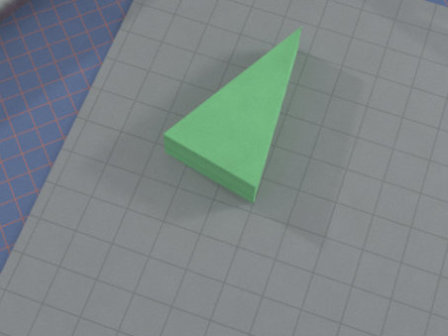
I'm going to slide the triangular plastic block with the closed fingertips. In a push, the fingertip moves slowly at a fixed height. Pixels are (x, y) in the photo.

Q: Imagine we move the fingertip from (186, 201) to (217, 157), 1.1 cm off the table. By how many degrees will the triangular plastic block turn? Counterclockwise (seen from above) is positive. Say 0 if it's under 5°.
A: 0
